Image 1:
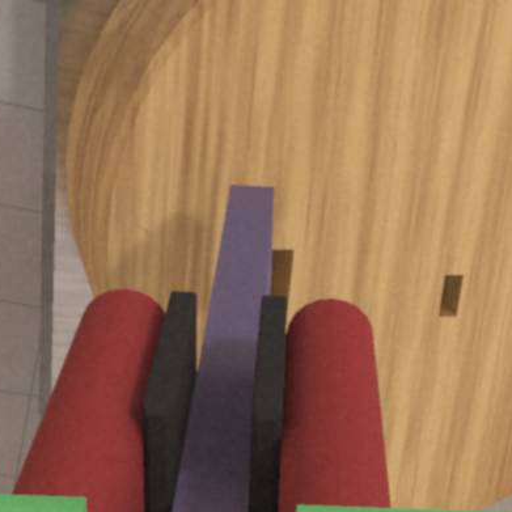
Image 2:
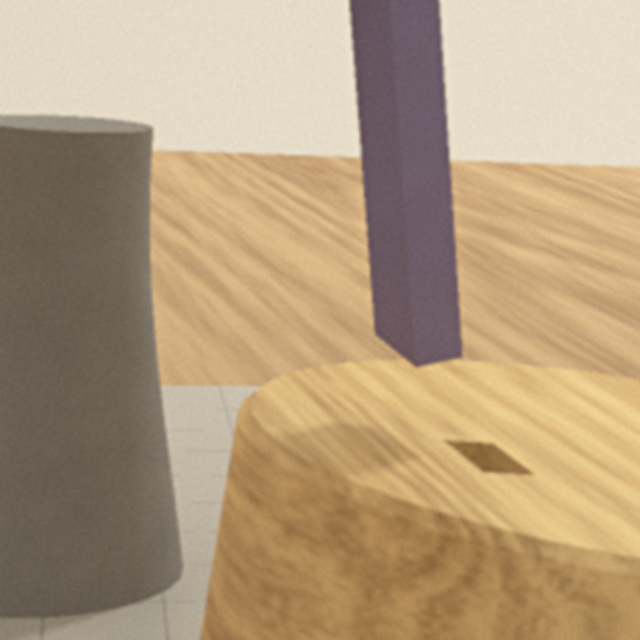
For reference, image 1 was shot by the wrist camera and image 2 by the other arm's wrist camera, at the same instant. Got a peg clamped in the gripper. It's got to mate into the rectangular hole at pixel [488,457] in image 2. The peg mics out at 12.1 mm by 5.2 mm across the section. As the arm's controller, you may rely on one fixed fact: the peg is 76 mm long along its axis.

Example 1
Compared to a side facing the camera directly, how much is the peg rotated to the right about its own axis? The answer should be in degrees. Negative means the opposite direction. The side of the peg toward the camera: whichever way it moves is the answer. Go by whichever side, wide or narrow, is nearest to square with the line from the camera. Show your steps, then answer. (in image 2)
Across its tip, its midline runs from [394, 350] to [440, 341]
Square to the camera, that would run from [393, 348] to [442, 343]
So it's rolled about 20° to the right
Answer: 20

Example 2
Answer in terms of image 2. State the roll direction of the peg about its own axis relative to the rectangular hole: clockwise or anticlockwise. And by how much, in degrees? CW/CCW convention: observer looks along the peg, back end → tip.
4° anticlockwise

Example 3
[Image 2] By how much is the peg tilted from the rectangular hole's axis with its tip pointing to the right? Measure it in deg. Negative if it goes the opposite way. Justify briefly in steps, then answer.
Tip at [417, 346]
30 mm back along its center line: [398, 70]
If it were straight, that would be at [465, 69]
The difference has a component of 63.5 px to the left
At about 9.76 px/mm, that's 63.5 / 9.76 = 6.5 mm
Its back end leans asin(6.5 / 30) = 13° that way, so its tip points to the right
Answer: 13

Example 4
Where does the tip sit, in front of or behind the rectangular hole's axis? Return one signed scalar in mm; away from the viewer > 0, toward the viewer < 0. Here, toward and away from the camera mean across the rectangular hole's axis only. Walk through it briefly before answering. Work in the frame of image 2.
Image 2: tip at [417, 346], rectangular hole at [488, 457]
Image 1: tip at [251, 233], rectangular hole at [268, 294]
Let g be the gap along the axis, d the offset away from image 2's camera, and s the offset to the right in image 2
s ≈ -9.2 mm
In image 2 it looks 10.5 mm out along the axis: 0.97 g + 0.23 d + 0.01 s = 10.5
In image 1 it looks 2.6 mm across the axis (right is positive): 0.86 d + 0.5 s = 2.6
Solving: g = 8.9 mm, d = 8.4 mm
Answer: 8.4

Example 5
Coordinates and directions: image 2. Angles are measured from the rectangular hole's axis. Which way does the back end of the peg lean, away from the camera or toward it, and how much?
Toward the camera, 11 degrees.

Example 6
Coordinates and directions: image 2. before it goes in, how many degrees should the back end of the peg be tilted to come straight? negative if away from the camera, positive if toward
-11°

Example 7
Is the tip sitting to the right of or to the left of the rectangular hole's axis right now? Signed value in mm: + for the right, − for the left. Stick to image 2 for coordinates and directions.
-9.2
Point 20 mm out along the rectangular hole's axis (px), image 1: [310, 351]
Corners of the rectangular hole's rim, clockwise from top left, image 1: [252, 248], [294, 249], [284, 337], [244, 337]
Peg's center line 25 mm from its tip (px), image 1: [240, 321]
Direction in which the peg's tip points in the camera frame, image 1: [-0.03, -0.49, 0.87]
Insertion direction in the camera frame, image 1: [-0.31, -0.41, 0.86]
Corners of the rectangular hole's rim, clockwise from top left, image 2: [442, 439], [493, 442], [536, 475], [483, 472]
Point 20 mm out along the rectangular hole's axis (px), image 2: [521, 267]
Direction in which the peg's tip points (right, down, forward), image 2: [0.02, 0.97, 0.26]
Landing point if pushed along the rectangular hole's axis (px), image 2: [404, 426]
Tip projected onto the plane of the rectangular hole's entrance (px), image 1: [235, 212]

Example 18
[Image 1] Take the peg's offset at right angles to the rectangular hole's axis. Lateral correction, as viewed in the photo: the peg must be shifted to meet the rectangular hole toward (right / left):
Right
